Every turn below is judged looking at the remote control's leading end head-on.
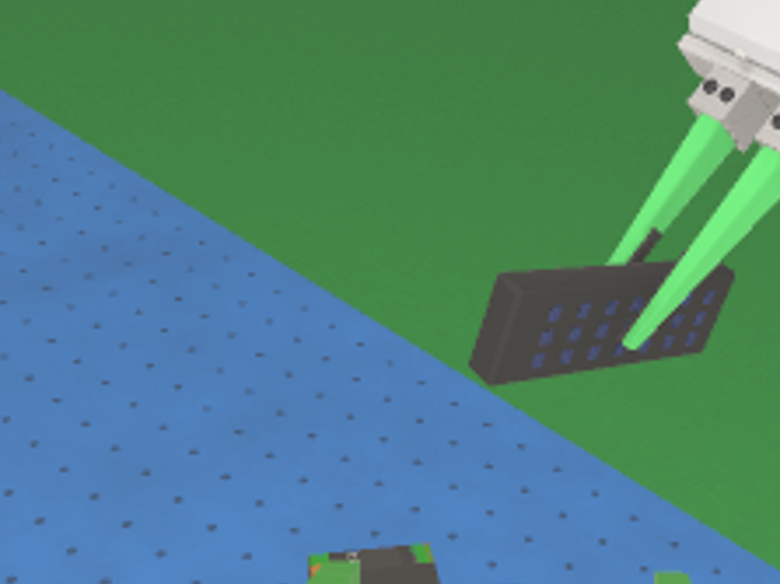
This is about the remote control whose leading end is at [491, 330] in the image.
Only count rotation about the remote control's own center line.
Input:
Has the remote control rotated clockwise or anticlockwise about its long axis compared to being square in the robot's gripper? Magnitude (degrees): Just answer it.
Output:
4° clockwise
